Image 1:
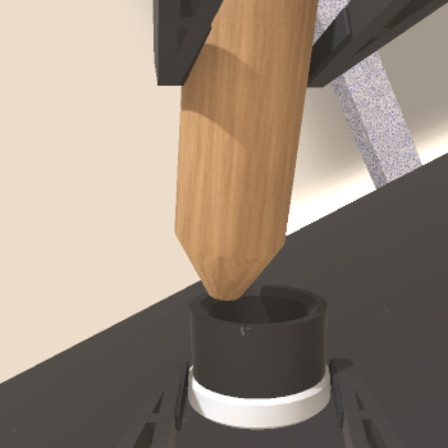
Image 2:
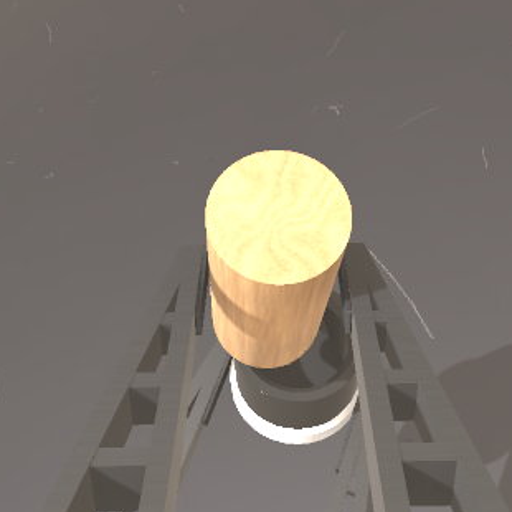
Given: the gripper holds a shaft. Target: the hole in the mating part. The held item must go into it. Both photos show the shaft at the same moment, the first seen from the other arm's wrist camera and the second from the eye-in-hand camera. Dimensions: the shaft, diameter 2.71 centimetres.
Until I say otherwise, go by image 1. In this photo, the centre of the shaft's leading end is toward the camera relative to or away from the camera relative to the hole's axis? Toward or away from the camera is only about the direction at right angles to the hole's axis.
Toward
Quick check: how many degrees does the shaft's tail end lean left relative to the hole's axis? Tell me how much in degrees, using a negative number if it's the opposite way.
-6.4
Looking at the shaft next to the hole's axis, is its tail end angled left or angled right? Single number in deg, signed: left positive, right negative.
-6.4
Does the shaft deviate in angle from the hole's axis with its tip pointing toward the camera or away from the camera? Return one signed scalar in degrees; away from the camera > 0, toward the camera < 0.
10.4
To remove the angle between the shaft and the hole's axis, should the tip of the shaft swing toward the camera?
Yes
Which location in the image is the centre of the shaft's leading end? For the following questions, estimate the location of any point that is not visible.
(224, 292)
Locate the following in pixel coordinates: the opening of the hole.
(258, 303)
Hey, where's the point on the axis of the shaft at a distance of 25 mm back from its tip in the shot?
(233, 199)
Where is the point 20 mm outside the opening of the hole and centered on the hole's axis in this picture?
(258, 229)
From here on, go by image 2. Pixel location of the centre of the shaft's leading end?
(264, 332)
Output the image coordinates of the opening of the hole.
(298, 338)
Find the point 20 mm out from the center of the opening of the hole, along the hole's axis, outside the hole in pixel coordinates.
(300, 301)
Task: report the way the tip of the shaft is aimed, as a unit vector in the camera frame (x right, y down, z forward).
[-0.07, 0.46, 0.88]
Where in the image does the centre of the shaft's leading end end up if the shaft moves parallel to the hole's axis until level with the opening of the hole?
(264, 339)
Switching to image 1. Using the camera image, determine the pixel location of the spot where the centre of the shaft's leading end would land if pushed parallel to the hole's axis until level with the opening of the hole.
(225, 308)
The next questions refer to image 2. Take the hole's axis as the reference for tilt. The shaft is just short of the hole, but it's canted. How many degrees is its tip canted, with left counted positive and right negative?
+3.0°
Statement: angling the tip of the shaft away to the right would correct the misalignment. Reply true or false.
true
